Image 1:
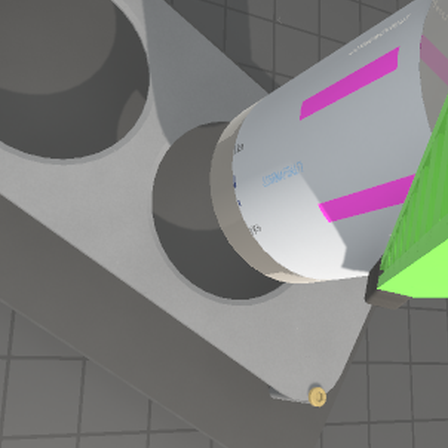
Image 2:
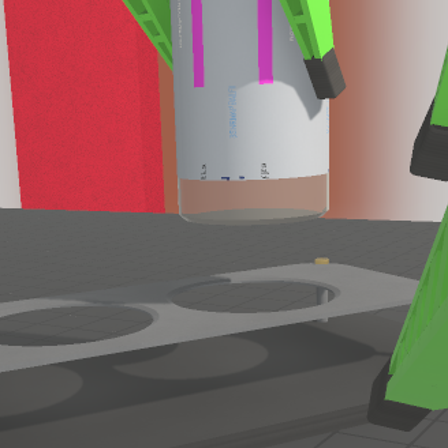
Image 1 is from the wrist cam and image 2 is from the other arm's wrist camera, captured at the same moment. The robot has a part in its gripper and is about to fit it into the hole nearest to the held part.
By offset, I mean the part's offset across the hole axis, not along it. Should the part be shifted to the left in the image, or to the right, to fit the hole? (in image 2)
It should be shifted to the left.
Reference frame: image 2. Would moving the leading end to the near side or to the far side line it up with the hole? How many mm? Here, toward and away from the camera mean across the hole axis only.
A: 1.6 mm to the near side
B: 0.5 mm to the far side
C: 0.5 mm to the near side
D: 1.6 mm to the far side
A
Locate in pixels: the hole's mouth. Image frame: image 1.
x=238, y=207
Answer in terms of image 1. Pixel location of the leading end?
x=290, y=191
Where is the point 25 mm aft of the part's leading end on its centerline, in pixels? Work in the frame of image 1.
x=342, y=172
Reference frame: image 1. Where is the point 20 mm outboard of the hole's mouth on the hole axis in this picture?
x=269, y=195
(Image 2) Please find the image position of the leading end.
x=253, y=216
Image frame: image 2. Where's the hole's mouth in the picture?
x=252, y=293
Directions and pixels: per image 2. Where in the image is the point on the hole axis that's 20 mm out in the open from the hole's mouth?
x=251, y=240
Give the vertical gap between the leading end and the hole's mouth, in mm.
28.6 mm
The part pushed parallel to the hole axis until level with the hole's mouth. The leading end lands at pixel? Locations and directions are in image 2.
x=255, y=292
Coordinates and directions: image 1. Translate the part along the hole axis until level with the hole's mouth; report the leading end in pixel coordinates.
x=243, y=208
